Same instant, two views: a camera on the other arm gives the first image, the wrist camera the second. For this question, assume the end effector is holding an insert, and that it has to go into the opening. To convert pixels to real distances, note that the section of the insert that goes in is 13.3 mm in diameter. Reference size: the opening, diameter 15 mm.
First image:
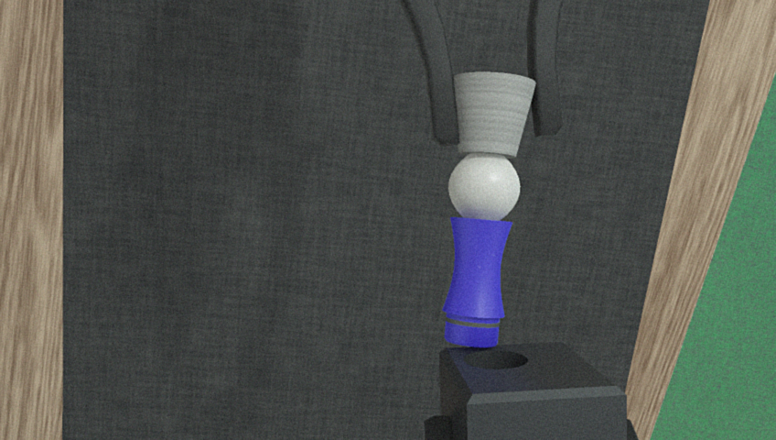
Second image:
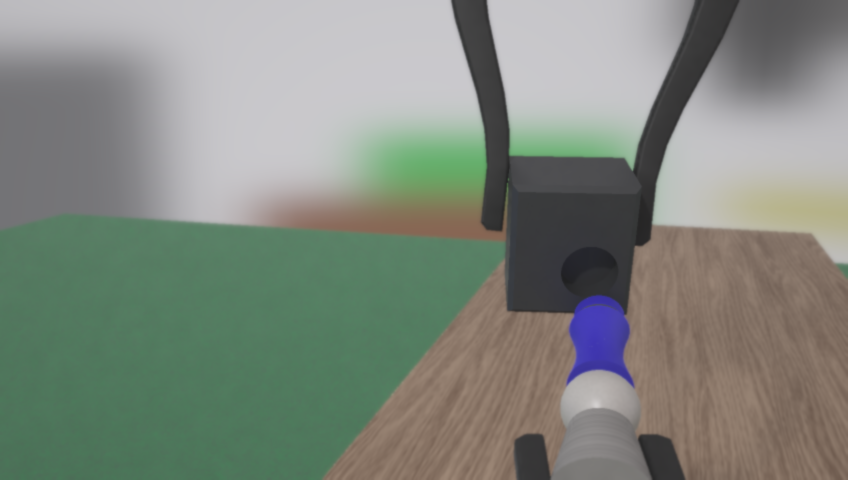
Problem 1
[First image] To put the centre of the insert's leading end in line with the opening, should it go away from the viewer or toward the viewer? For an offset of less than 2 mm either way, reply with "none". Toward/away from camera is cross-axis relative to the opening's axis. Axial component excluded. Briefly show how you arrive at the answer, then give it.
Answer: The first image: tip at [470, 342], opening at [495, 359]
The second image: tip at [599, 315], opening at [589, 272]
Let g be the gap along the axis, d the offset away from the first image's camera, and s the offset to the right in the first image
s ≈ -5.8 mm
In the first image it looks 4.2 mm out along the axis: 0.96 g + 0.29 d + 0.01 s = 4.2
In the second image it looks 11.8 mm out along the axis: 0.45 g + 0.76 d - 0.46 s = 11.8
Solving: g = 1.0 mm, d = 11.4 mm
Final answer: toward
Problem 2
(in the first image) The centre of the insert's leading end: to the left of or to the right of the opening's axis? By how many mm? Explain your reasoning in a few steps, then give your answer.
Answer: Tip at [470, 342], opening at [495, 359]
Gap along the axis ≈ 1.0 mm
Pushed straight in, it lands at [470, 346]
Its miss has a component of 24.3 px to the left
Scale that way ≈ 4.17 px/mm
Offset = 24.3 / 4.17 = 5.8 mm
Final answer: left, 5.8 mm
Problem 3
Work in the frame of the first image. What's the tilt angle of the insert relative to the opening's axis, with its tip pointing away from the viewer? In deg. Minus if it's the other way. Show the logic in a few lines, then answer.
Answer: If it were straight, the insert would be seen about 75° from end-on
It's seen about 81° from end-on
Its tail end leans 81 - 75 = 6° away from the viewer, so its tip points toward the viewer
Final answer: -6
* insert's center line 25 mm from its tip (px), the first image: [479, 242]
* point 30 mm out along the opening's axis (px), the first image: [492, 231]
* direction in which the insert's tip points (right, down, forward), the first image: [-0.09, 1.00, 0.00]
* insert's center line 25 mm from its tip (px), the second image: [599, 372]
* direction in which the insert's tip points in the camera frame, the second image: [0.20, -0.46, 0.87]
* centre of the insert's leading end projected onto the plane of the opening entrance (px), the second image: [598, 313]
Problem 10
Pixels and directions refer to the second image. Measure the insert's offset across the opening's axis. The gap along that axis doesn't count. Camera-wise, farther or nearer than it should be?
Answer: Farther
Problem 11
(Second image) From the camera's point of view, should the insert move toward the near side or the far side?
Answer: Toward the near side.
